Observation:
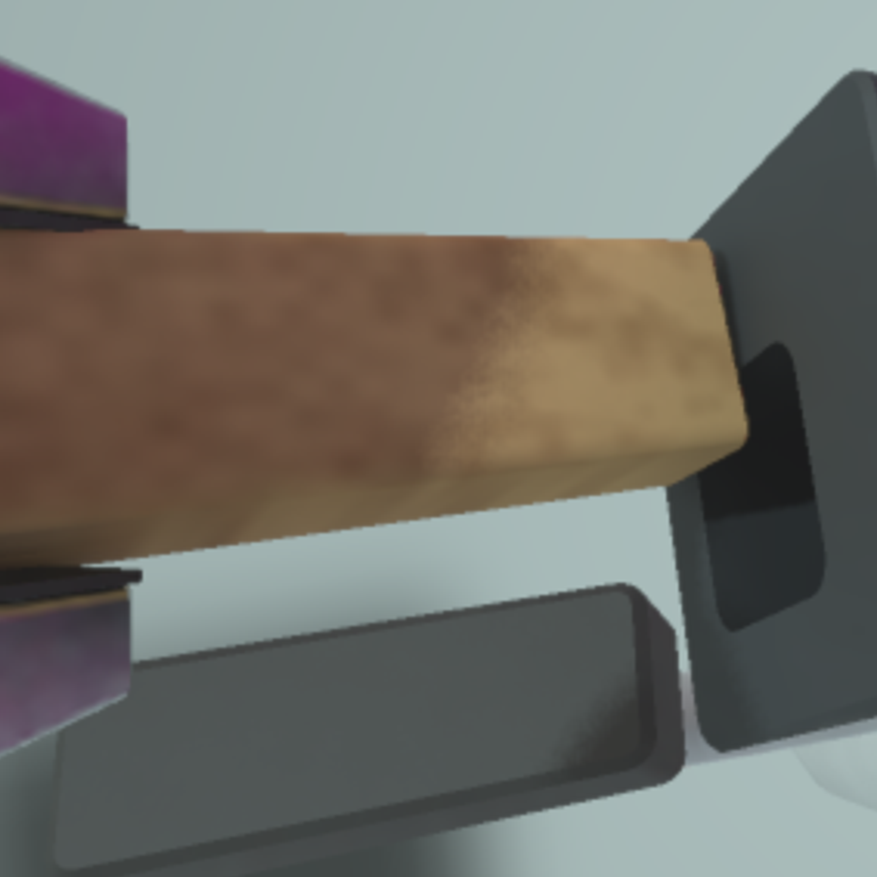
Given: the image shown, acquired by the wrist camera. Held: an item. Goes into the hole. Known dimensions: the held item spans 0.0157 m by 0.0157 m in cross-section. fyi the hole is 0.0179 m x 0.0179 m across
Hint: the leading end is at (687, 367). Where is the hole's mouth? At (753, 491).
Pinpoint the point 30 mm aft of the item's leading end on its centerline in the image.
(157, 400)

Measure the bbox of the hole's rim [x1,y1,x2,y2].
[688, 329, 831, 638]

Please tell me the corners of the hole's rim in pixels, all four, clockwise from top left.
(688, 410), (788, 329), (831, 588), (720, 638)

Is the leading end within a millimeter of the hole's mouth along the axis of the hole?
yes

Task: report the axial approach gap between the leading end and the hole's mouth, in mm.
1 mm

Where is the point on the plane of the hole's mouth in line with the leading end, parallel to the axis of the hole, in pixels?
(699, 367)

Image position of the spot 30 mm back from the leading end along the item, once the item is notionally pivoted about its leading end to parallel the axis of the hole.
(151, 364)

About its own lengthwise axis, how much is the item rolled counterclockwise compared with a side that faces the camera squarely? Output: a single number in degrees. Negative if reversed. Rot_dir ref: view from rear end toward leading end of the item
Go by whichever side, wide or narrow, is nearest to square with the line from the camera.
15

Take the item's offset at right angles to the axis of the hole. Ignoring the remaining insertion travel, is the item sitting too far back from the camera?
Yes.

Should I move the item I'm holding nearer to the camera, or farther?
I should move it nearer.

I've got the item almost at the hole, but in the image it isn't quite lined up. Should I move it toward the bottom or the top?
bottom

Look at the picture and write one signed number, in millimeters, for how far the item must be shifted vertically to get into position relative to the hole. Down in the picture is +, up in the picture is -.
+9 mm

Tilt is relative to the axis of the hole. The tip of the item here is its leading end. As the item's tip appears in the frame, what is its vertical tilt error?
Tip tilted up

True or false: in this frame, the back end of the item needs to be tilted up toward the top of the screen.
True

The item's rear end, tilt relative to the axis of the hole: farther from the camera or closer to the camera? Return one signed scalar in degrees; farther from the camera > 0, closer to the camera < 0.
-3

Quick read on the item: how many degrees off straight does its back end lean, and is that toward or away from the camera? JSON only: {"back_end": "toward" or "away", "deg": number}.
{"back_end": "toward", "deg": 3}
